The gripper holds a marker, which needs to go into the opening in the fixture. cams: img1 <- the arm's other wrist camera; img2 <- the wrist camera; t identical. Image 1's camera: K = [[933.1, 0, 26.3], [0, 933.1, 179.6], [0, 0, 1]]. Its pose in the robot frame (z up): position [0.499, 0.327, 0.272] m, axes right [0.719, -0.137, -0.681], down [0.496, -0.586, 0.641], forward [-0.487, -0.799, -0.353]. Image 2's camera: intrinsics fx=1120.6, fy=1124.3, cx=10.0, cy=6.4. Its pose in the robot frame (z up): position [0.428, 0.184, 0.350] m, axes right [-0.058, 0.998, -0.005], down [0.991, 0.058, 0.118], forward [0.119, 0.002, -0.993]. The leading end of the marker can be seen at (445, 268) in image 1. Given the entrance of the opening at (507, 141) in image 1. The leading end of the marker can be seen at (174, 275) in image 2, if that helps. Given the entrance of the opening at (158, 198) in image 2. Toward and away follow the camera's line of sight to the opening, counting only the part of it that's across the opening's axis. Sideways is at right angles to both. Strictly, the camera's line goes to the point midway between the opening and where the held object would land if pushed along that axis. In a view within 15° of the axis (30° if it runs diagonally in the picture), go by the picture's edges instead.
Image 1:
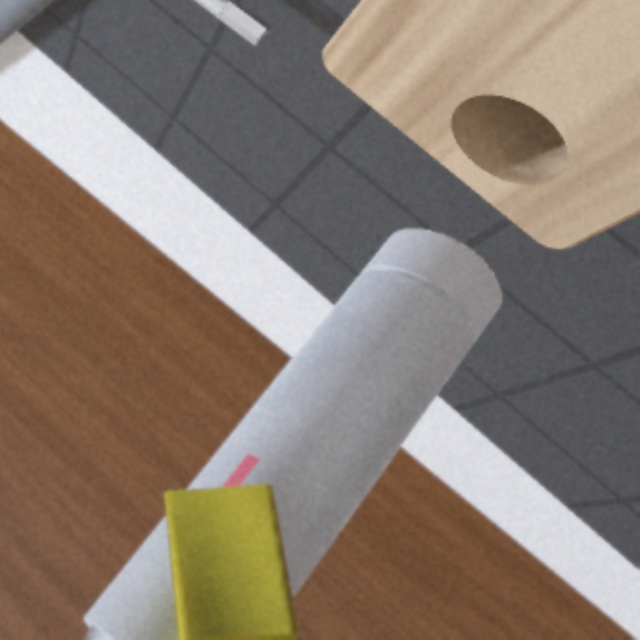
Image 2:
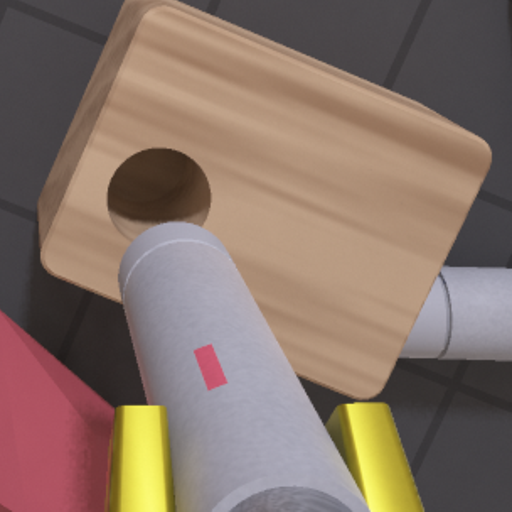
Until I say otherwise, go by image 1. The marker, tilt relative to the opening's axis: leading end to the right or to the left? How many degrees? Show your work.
Leading end at (445, 268)
50 mm back along its center line: (228, 554)
If it were straight, that would be at (225, 552)
The difference has a component of 3.9 px to the right
At about 9.15 px/mm, that's 3.9 / 9.15 = 0.4 mm
Its tail end leans asin(0.4 / 50) = 0° that way
Final answer: 0 degrees

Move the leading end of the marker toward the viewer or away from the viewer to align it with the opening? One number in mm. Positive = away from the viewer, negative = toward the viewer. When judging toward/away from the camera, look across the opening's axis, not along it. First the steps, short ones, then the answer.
Image 1: leading end at (445, 268), opening at (507, 141)
Image 2: leading end at (174, 275), opening at (158, 198)
Let g be the gap along the axis, d the offset away from image 1's camera, and s the offset to the right in image 1
s ≈ 4.0 mm
In image 1 it looks 18.5 mm out along the axis: 0.76 g + 0.65 d - 0.01 s = 18.5
In image 2 it looks 10.7 mm out along the axis: 0.31 g - 0.55 d + 0.77 s = 10.7
Solving: g = 24.5 mm, d = -0.1 mm
Final answer: 0.1

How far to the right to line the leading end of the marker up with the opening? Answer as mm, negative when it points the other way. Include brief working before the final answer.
Leading end at (445, 268), opening at (507, 141)
Gap along the axis ≈ 24.5 mm
Pushed straight in, it lands at (532, 156)
Its miss has a component of 29.6 px to the right
Scale that way ≈ 7.33 px/mm
Offset = 29.6 / 7.33 = 4.0 mm
Final answer: -4.0

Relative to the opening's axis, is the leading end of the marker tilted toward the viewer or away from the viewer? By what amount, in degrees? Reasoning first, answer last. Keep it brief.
If it were straight, the marker would be seen about 57° from end-on
It's seen about 57° from end-on
Its tail end leans 57 - 57 = 0°
Final answer: 0 degrees
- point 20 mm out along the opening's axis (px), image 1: (436, 229)
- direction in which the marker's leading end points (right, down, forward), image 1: [0.68, -0.64, 0.36]
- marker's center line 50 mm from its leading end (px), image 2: (247, 460)
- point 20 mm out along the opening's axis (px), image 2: (176, 238)
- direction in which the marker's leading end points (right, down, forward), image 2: [0.00, -0.13, 0.99]
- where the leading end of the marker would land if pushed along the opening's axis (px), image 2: (153, 222)
